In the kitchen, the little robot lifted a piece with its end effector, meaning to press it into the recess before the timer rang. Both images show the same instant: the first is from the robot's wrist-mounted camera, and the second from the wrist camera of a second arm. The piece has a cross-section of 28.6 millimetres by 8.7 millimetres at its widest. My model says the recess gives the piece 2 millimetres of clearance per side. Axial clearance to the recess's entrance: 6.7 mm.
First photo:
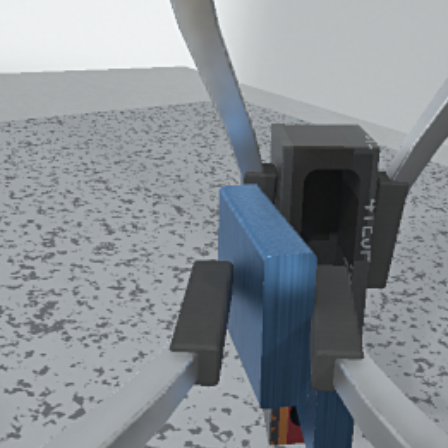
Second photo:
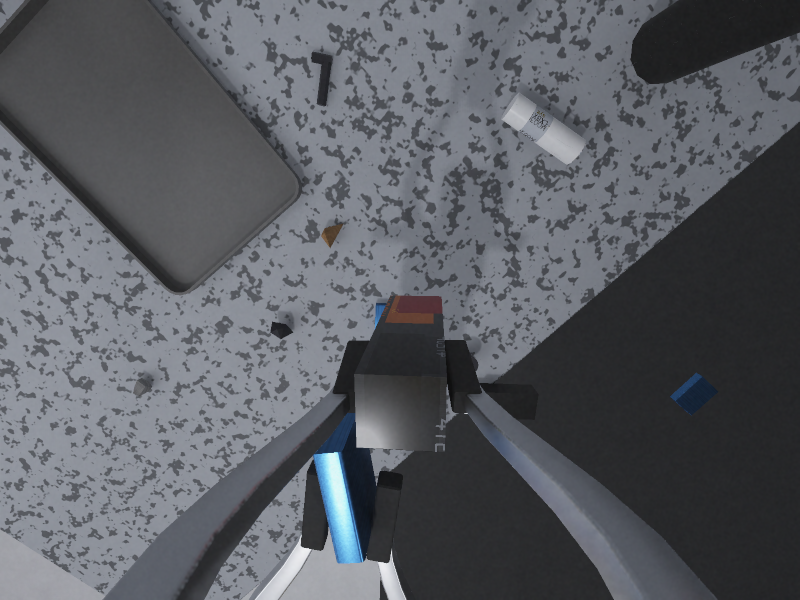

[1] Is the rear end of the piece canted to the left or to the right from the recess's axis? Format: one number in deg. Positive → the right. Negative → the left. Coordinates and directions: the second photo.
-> 8

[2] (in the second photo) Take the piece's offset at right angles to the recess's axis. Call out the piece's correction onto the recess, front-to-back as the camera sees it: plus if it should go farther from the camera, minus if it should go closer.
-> -3 mm

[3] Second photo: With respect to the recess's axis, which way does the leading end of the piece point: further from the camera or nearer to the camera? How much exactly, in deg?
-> Further, 2°

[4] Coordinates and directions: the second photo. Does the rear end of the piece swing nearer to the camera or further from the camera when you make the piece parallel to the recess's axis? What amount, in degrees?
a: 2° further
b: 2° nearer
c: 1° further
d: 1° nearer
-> a

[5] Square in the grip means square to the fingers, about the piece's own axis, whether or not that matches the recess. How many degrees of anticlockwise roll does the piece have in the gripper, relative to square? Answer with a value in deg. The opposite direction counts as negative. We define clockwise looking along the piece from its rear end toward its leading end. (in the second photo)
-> 0
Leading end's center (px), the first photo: (238, 248)
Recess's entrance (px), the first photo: (328, 237)
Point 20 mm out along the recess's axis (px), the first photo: (348, 277)
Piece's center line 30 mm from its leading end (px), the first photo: (277, 316)
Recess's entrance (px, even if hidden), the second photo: (408, 406)
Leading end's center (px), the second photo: (339, 424)
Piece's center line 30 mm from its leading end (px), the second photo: (356, 508)
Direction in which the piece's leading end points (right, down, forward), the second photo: [-0.15, -0.96, -0.22]
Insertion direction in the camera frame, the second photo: [0.00, -0.97, -0.25]
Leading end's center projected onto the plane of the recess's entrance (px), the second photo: (338, 404)
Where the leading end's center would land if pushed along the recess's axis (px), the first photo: (235, 236)

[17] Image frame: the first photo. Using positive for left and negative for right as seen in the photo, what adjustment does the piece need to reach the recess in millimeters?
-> -20 mm

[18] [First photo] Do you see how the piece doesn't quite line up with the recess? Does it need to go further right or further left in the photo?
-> It needs to go further right.
